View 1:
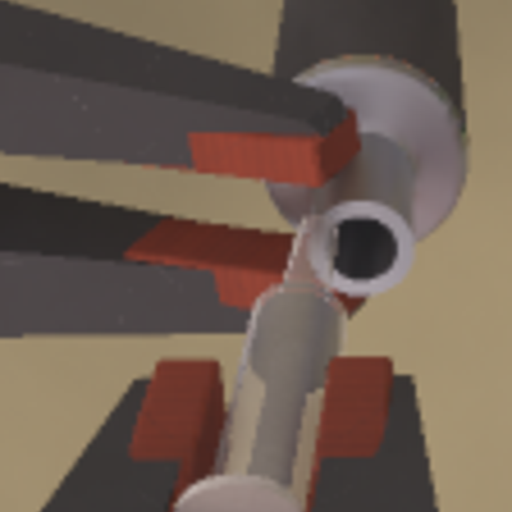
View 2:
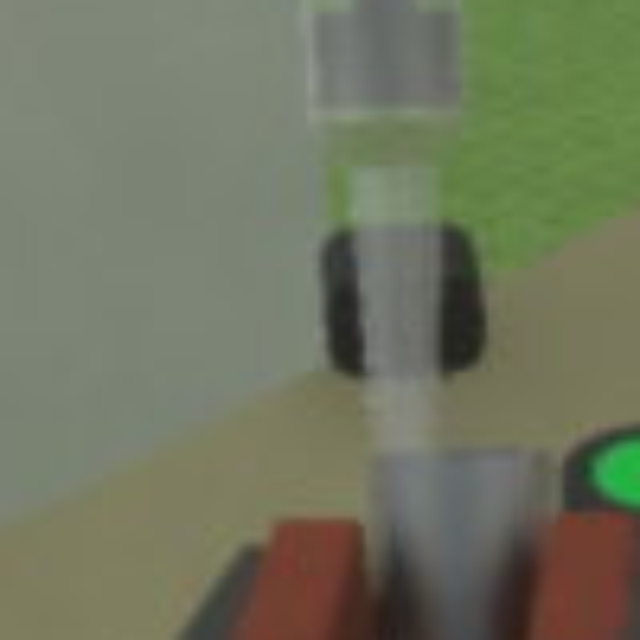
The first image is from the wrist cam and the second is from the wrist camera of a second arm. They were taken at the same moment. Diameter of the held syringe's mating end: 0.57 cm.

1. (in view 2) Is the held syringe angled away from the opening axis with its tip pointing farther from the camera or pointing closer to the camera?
Farther
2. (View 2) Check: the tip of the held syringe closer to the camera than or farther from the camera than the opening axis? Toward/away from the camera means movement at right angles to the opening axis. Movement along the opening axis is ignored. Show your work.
View 2: tip at (407, 454), opening at (461, 452)
View 1: tip at (318, 231), opening at (361, 249)
Let g be the gap along the axis, d the offset away from view 2's camera, and s the offset to the right in view 2
s ≈ -3.6 mm
In view 2 it looks 0.0 mm out along the axis: 1.0 g + 0.05 d = 0.0
In view 1 it looks -5.2 mm across the axis (right is positive): 0.96 d + 0.29 s = -5.2
Solving: g = 0.2 mm, d = -4.3 mm
Answer: Closer
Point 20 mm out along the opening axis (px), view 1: (358, 333)
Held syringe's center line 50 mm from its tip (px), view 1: (270, 469)
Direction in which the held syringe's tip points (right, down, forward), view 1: [0.00, -0.55, 0.84]
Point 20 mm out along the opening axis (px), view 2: (452, 163)
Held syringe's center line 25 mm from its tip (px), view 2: (388, 79)
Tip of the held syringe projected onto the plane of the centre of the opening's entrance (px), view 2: (408, 457)
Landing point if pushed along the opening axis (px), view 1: (318, 230)
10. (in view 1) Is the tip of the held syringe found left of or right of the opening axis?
Left
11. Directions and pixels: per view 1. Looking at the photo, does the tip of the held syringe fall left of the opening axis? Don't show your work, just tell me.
Yes
